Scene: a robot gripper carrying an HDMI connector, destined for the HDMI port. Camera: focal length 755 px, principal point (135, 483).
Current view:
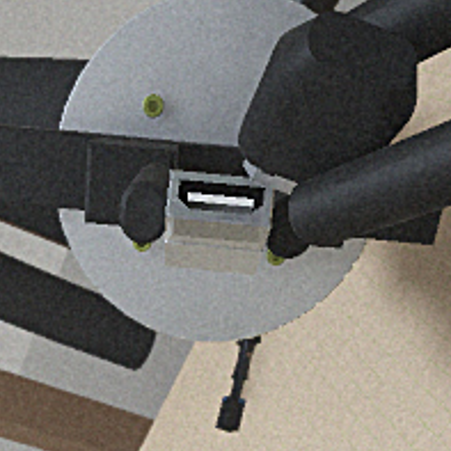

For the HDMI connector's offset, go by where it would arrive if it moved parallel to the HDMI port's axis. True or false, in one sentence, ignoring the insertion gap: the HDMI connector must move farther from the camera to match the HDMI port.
False, it must not move farther from the camera.
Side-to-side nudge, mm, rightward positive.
-9 mm
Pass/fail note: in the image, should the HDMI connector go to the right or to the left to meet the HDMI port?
To the left
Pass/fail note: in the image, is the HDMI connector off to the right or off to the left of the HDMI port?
Off to the right
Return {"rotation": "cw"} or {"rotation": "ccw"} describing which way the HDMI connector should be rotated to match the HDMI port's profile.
{"rotation": "ccw"}
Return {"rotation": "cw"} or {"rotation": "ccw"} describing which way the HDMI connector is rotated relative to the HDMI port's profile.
{"rotation": "cw"}
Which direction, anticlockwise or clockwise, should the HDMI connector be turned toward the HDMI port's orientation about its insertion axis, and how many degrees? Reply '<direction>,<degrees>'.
anticlockwise,12
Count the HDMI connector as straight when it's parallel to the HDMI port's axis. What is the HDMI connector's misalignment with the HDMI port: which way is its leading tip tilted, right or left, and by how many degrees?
Left, 7 degrees
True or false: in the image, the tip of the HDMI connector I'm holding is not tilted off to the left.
False
